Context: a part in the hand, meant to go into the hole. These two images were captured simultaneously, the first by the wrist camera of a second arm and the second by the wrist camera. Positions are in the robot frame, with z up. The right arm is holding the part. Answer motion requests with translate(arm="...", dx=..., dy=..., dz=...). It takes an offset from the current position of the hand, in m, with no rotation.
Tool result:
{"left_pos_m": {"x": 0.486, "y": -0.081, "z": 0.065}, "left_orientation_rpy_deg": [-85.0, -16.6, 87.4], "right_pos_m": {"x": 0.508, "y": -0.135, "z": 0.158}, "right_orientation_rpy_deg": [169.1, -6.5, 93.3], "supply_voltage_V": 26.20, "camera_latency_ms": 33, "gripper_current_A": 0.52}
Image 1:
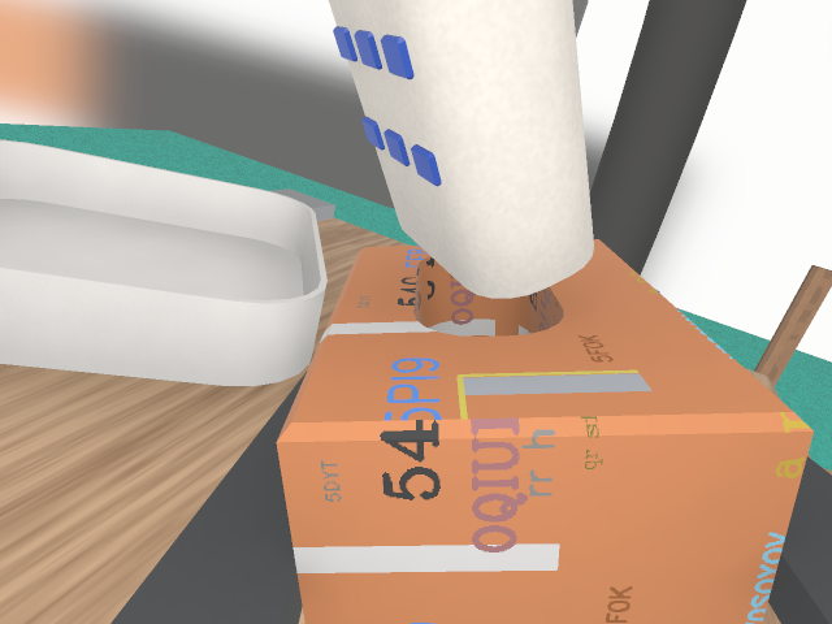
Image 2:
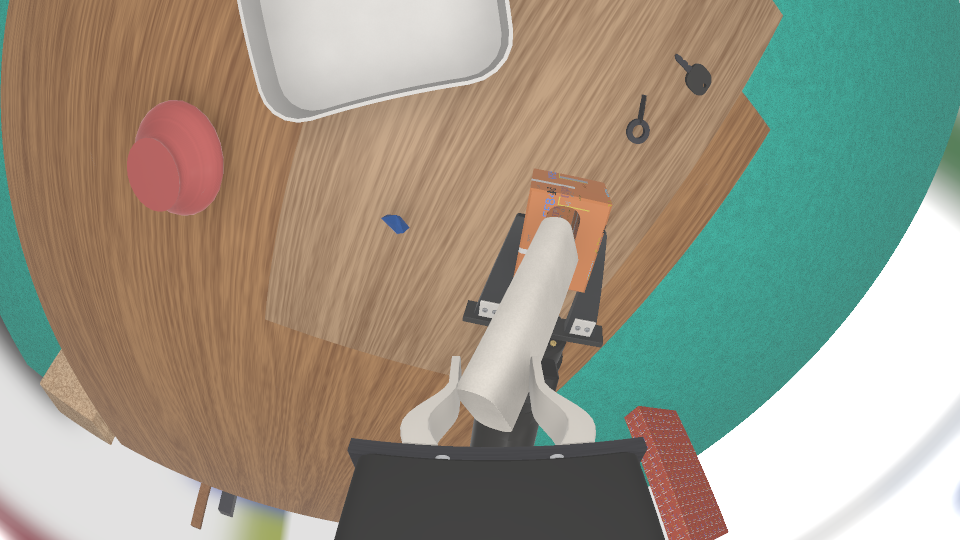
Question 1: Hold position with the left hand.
translate(arm="left", dx=0.000, dy=0.000, dz=0.000)
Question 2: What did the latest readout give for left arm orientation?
[-85.0, -16.6, 87.4]
